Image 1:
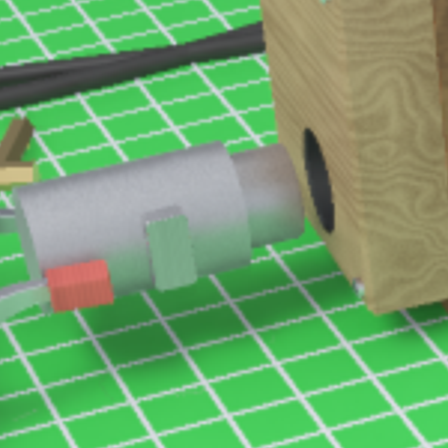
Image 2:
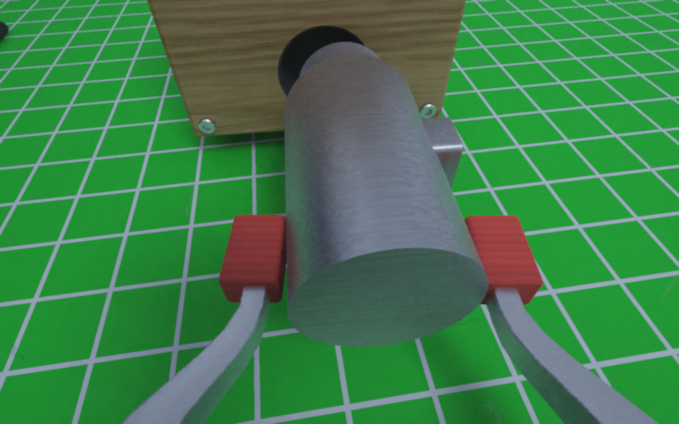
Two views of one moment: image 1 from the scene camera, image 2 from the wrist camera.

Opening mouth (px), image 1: x=318, y=180
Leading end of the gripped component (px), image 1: x=291, y=189
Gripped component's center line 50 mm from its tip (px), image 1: x=95, y=235
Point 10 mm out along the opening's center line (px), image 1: x=280, y=189
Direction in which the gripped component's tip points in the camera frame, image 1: [0.95, -0.26, 0.18]
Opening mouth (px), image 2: x=325, y=73
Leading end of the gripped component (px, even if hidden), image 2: x=342, y=83
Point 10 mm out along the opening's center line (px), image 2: x=328, y=92
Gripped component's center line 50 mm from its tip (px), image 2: x=371, y=225
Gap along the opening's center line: 8.0 mm
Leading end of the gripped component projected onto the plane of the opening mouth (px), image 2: x=339, y=68
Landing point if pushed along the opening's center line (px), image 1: x=322, y=182
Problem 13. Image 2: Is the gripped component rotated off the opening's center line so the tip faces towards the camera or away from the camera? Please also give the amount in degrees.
Towards, 1 deg
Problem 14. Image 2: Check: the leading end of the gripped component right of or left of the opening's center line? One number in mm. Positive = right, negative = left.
4.1
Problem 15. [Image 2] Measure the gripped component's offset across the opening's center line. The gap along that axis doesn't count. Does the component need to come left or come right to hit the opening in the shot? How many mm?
Left, 4.1 mm
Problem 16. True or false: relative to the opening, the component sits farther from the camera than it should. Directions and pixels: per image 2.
False
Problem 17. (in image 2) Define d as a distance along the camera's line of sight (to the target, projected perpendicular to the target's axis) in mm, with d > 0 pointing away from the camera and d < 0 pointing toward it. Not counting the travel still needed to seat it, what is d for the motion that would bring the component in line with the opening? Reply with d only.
0.7
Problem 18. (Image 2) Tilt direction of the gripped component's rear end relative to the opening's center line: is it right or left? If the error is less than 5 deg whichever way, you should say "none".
none
